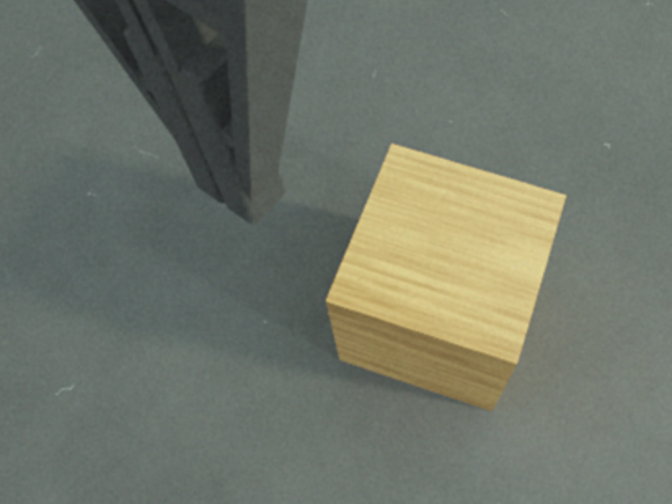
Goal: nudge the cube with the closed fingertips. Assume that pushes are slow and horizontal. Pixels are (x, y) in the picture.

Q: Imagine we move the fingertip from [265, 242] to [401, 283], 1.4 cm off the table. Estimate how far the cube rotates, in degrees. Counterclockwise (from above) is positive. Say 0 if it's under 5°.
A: 0

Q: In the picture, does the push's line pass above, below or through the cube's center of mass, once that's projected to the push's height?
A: Through it

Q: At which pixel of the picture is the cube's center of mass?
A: [444, 283]

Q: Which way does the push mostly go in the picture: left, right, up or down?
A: right
